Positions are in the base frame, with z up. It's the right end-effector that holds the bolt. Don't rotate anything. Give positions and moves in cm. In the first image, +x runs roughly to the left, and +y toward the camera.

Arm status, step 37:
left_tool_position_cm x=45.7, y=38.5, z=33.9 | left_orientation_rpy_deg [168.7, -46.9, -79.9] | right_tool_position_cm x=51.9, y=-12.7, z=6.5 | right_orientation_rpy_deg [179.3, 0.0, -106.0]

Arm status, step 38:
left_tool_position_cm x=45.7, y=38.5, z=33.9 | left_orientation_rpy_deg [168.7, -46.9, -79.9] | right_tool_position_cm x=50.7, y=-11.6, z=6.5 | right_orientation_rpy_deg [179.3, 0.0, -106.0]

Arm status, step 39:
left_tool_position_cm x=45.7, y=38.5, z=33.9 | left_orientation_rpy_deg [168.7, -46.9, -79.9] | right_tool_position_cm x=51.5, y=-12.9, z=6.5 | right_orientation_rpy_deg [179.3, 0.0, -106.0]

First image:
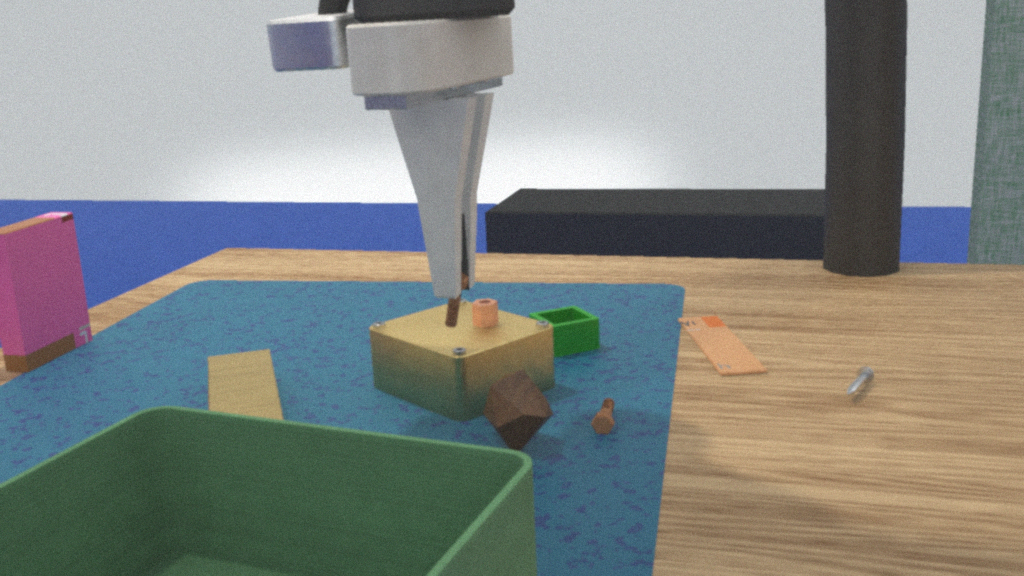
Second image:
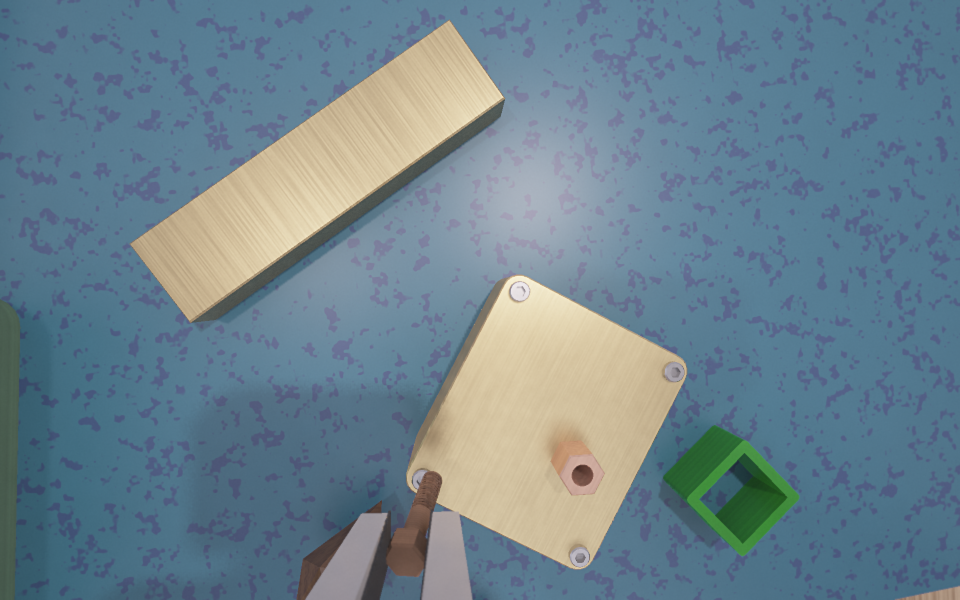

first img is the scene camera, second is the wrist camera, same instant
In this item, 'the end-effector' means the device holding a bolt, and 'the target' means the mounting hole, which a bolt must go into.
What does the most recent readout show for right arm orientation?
[179.3, 0.0, -106.0]
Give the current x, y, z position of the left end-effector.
x=45.7, y=38.5, z=33.9
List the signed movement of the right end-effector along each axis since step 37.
x=-0.4, y=-0.2, z=0.0
